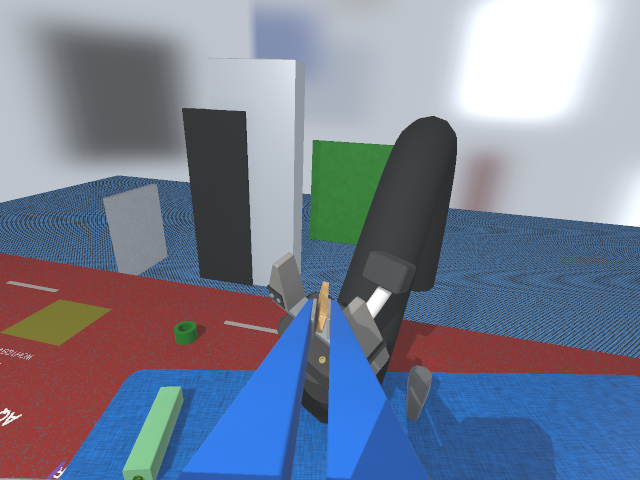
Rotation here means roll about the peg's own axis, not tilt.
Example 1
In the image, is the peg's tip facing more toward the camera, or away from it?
away
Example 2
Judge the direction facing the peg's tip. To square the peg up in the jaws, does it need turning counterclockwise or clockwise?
clockwise
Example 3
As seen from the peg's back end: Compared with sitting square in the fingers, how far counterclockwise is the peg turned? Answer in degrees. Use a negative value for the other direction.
-15
